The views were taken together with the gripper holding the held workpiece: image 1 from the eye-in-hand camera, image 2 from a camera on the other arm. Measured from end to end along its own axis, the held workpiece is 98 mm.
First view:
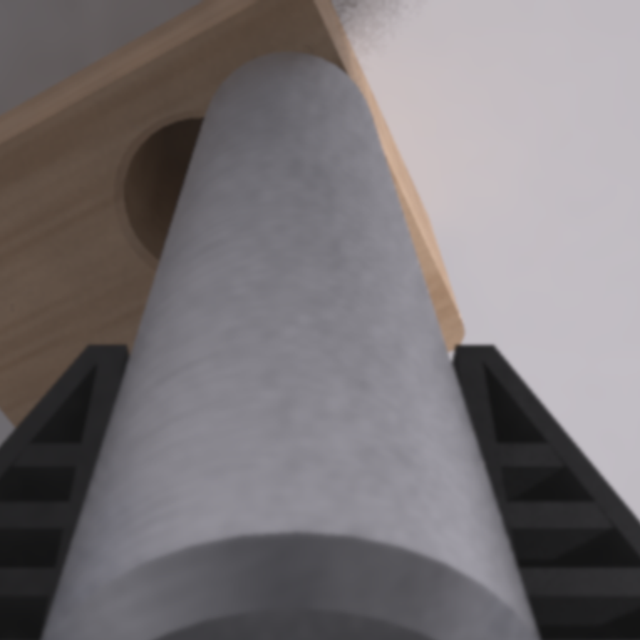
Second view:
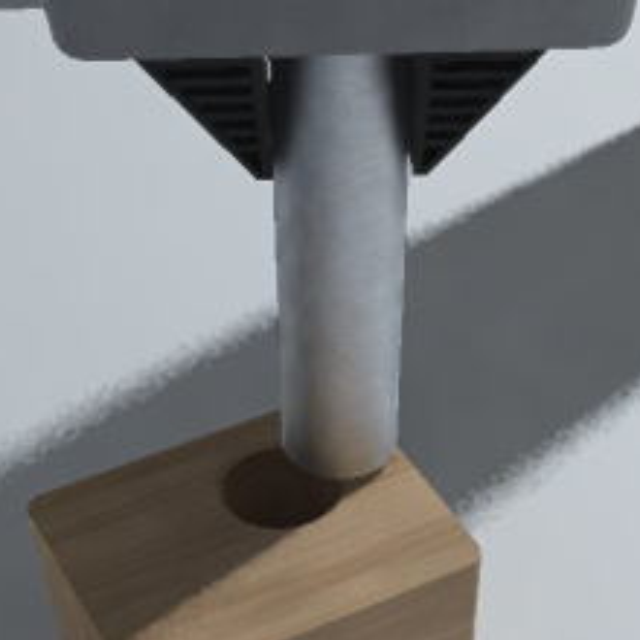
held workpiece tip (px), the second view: (339, 447)
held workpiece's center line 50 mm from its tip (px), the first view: (290, 293)
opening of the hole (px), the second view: (281, 482)
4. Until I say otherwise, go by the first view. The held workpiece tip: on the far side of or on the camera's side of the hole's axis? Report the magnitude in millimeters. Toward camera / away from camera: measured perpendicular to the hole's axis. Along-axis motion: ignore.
camera's side, 12.0 mm
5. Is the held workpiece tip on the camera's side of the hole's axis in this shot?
yes
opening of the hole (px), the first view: (206, 204)
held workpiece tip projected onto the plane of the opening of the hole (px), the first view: (289, 137)
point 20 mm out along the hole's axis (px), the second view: (275, 403)
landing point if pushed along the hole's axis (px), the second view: (339, 448)
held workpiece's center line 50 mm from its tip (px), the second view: (340, 229)
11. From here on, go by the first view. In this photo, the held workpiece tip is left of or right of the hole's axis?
right
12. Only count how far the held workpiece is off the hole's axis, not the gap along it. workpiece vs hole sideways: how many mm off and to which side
9.4 mm, right
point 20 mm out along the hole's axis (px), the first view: (190, 259)
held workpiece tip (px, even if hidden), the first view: (289, 138)
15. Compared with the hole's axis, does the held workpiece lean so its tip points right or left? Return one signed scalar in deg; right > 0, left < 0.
-1
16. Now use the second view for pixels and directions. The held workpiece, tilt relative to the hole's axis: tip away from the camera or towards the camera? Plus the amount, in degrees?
0°
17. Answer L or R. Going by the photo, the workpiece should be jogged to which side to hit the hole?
L
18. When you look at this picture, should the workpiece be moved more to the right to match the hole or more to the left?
left
